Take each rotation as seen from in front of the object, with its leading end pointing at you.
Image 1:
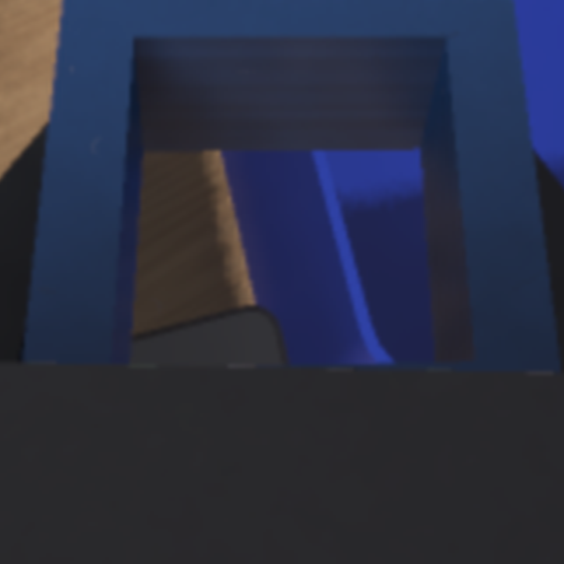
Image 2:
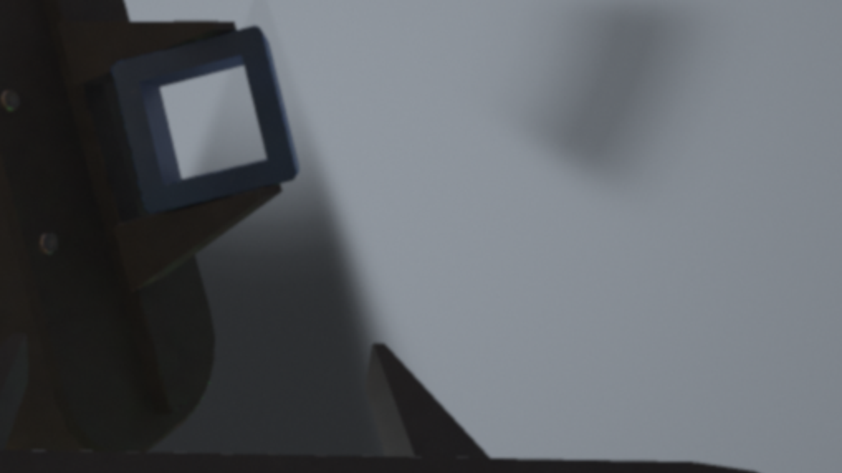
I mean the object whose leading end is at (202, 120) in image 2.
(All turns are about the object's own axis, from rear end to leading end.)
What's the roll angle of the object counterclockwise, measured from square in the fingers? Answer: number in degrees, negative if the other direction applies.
-2

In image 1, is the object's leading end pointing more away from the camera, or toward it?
Away

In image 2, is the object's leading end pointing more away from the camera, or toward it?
Toward
